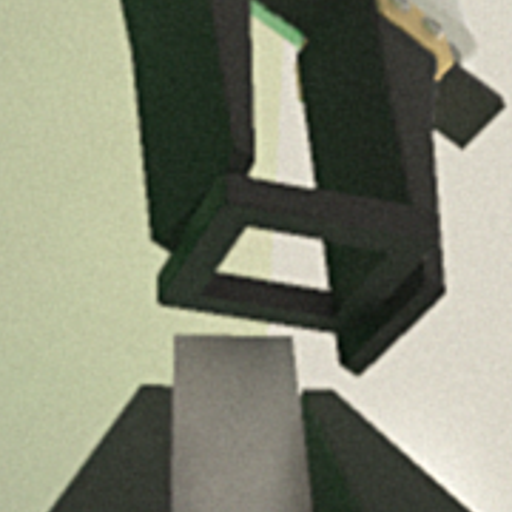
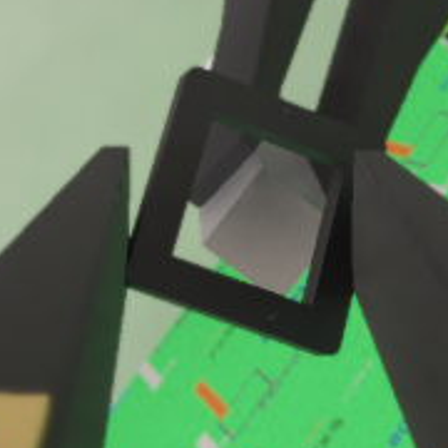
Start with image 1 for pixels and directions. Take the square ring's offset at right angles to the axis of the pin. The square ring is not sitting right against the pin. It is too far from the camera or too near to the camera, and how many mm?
Too near to the camera, by 3 mm.

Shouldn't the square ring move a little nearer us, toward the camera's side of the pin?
No

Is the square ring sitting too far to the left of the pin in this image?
No

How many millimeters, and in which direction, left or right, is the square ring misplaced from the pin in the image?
8 mm, right

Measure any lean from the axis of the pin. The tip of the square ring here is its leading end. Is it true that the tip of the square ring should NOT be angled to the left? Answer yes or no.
yes

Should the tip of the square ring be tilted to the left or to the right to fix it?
The tip should be tilted to the right.

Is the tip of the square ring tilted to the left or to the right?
The tip is tilted to the left.

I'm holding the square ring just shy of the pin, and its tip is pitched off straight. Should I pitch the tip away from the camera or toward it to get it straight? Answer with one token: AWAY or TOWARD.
TOWARD

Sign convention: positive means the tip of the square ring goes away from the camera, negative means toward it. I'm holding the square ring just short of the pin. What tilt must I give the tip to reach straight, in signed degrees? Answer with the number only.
-28

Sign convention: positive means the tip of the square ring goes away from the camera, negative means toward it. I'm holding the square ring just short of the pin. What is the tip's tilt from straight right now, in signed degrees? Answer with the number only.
28
